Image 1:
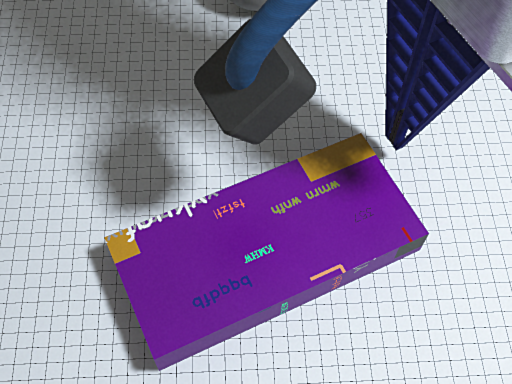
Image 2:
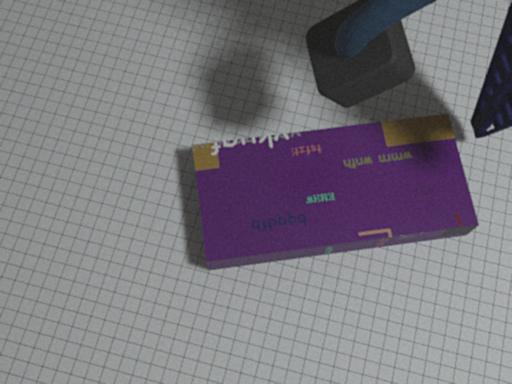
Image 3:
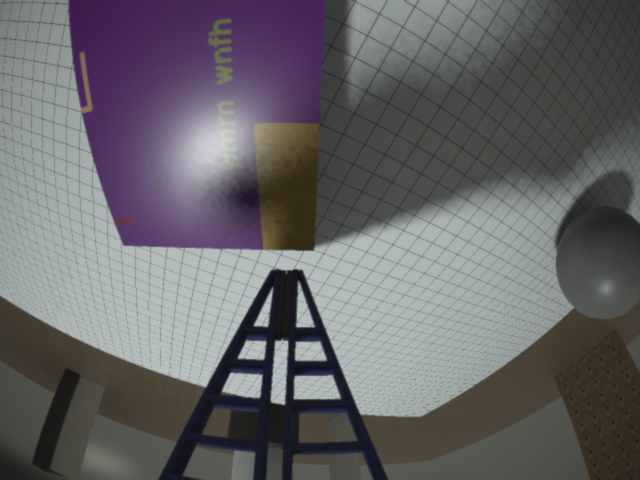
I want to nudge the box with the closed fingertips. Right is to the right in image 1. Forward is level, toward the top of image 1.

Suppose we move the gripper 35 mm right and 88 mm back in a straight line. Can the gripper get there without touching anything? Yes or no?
Yes
